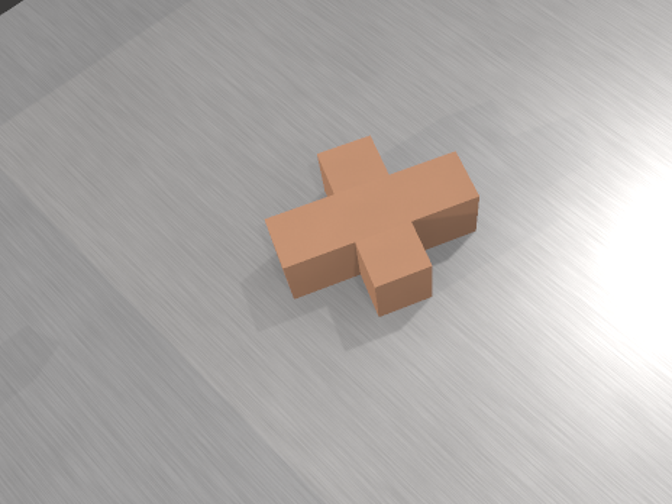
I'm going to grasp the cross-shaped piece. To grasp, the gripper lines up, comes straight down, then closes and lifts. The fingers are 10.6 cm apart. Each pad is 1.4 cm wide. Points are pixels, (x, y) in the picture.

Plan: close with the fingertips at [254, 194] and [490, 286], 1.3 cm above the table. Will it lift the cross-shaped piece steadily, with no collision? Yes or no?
Yes
